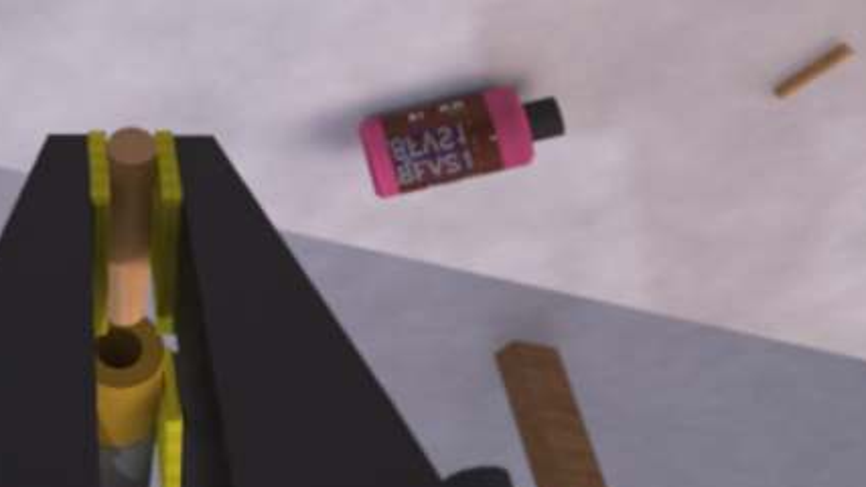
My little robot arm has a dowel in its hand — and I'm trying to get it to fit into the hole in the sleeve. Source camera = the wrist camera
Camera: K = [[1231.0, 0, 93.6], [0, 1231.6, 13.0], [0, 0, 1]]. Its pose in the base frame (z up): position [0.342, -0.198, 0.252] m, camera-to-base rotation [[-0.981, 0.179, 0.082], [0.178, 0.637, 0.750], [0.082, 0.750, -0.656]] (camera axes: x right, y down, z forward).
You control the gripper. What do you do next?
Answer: It's lined up and straight, so slide it straight in.
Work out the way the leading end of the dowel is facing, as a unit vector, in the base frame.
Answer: [0.20, 0.97, 0.11]
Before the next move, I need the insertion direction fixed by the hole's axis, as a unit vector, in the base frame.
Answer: [0.21, 0.97, 0.11]
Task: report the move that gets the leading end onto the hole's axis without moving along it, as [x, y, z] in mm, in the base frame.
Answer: [0.3, -0.1, 0.0]
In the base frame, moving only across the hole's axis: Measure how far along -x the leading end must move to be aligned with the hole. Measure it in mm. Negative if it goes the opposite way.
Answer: 0
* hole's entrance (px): [119, 347]
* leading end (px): [124, 307]
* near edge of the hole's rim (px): [117, 369]
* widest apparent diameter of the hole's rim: 49 px
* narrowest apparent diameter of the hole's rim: 42 px
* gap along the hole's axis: 8 mm
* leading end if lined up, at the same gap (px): [121, 307]
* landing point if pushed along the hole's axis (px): [121, 347]
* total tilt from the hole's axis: 1°
